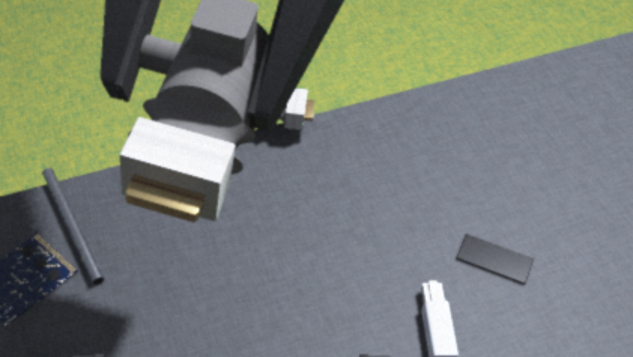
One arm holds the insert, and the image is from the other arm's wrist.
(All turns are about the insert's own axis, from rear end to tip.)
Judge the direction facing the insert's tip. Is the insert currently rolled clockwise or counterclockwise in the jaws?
Clockwise

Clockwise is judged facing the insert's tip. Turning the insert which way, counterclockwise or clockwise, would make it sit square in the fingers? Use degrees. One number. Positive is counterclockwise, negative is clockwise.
5

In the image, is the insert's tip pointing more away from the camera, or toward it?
Toward
